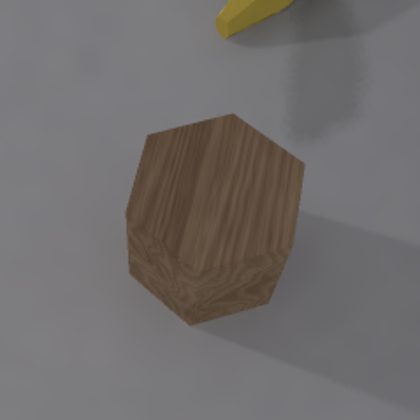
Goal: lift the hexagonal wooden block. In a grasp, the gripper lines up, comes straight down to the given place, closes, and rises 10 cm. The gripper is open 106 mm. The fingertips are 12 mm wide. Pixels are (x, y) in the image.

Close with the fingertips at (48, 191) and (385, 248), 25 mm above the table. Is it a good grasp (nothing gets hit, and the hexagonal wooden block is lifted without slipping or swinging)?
Yes
